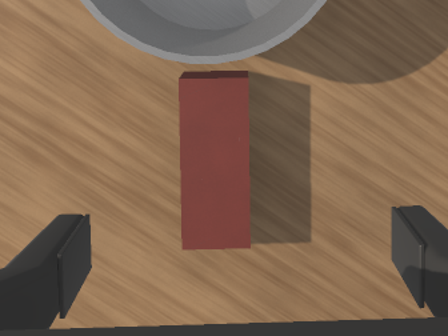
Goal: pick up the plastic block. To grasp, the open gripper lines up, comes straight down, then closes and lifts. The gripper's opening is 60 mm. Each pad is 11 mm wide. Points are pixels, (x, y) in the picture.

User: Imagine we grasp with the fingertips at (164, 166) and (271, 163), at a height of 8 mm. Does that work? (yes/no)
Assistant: yes
